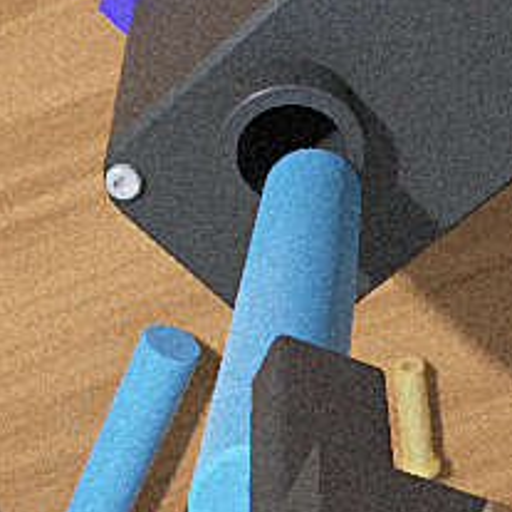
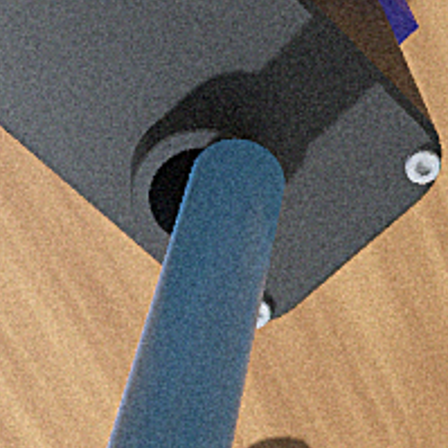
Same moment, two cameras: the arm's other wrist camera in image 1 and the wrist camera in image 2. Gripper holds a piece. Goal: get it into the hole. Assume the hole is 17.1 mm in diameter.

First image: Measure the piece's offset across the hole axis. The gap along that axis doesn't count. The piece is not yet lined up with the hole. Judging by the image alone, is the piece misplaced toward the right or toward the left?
Toward the right

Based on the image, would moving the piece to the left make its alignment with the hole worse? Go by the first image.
No

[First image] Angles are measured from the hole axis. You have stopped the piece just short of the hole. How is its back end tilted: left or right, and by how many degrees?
Left, 4°

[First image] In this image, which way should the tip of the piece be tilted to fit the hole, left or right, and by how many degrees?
Left, 4 degrees

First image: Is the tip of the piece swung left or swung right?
It's swung right.

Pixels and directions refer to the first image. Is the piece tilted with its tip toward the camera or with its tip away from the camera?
It's tilted 11° with its tip away from the camera.

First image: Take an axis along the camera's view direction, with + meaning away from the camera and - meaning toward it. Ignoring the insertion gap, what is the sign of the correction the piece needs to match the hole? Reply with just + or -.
-
